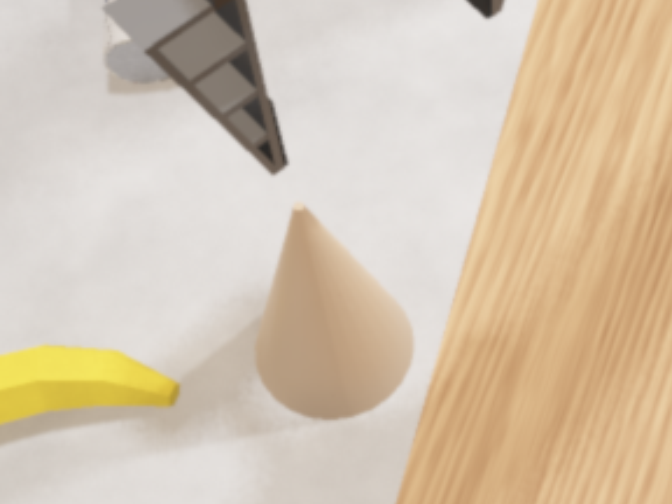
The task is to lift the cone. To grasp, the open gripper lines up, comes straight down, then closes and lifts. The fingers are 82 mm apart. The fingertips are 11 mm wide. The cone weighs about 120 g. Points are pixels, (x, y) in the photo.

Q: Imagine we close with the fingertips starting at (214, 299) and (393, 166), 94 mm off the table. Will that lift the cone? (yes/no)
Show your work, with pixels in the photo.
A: Way in: clear.
The fingers overlap it by 17 mm from their tips.
Width at the pads: 12 mm
Once gripped, the pads press on it about 15° from head-on.
Weight: about 120 g
Center of mass: (326, 313), 0 mm horizontally from the middle of where it's gripped
The pads can hold that.
Answer: yes
